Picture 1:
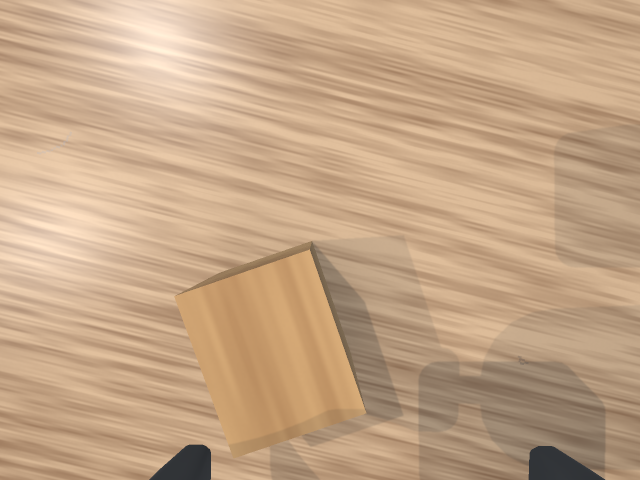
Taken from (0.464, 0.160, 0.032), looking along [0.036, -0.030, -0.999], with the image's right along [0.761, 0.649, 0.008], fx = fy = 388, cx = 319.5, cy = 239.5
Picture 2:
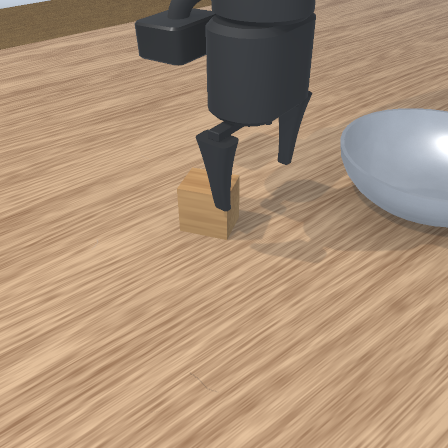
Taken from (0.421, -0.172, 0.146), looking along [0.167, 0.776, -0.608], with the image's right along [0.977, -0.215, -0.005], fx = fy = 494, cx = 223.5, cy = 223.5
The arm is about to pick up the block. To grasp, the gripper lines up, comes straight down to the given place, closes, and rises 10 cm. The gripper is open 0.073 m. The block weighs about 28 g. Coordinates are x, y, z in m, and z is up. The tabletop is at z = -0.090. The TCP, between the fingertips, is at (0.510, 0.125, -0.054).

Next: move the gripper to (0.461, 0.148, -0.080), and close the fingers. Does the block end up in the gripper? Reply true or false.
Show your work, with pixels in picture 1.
Open fingertips: (153, 243) and (406, 246)
Their height above the table: 0.010 m
Way in: clear.
The fingers overlap it by 0.029 m from their tips.
They meet a corner or a slope.
That's too steep for friction to hold.
Answer: false
